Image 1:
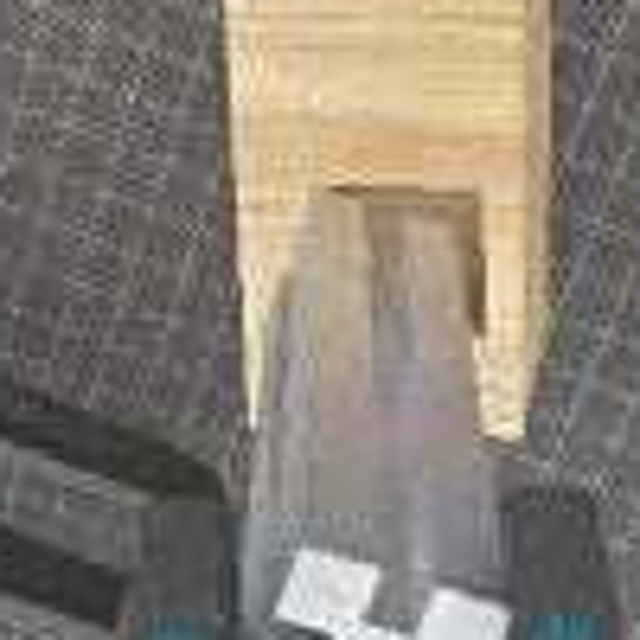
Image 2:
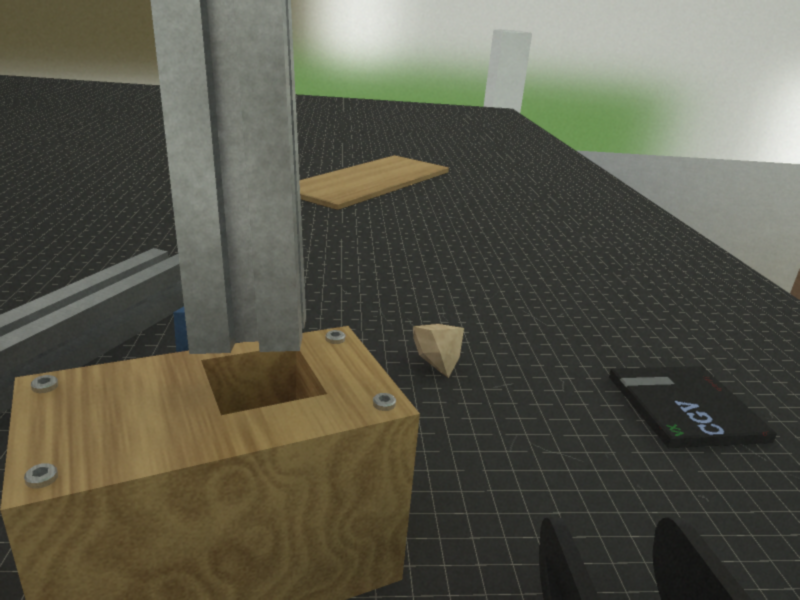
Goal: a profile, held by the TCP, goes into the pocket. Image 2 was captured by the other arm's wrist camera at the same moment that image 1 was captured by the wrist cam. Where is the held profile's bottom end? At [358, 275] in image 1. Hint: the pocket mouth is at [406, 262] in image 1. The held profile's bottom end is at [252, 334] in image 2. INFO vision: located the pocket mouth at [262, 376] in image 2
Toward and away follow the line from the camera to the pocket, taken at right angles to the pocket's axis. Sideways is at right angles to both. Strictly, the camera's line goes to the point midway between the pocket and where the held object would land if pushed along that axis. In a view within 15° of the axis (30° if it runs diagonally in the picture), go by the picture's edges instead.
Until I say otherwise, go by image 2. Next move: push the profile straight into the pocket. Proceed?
Not yet. Swing the profile's back end 2.2° to the right and 9.6° toward the viewer, pivoting on its tip. Turn it 21.1° anticlockwise, as seen from its back end. Shift the profile 2 mm to the right and 5 mm away from the viewer. Then slide it straight in.
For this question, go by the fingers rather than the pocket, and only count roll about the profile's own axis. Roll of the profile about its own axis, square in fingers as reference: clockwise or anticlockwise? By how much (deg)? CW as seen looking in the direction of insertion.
21.1° clockwise
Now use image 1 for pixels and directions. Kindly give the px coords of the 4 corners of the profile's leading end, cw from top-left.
[311, 183], [454, 231], [403, 363], [264, 318]
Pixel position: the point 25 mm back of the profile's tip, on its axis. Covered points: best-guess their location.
[360, 344]
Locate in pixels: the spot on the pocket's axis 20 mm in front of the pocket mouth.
[385, 313]
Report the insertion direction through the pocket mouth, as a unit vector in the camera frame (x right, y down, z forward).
[0.18, -0.44, 0.88]
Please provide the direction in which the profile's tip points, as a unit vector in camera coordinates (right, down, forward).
[0.00, -0.44, 0.90]
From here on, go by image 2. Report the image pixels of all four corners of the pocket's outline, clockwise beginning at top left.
[200, 360], [296, 344], [327, 394], [221, 415]
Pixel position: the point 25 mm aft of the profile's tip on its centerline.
[243, 208]
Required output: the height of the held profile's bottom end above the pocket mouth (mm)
13
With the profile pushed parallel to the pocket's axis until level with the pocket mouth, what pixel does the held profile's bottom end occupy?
[254, 390]
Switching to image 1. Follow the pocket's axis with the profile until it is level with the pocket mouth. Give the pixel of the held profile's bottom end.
[373, 242]
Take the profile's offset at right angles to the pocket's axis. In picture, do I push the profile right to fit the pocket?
Yes
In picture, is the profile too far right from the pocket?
No
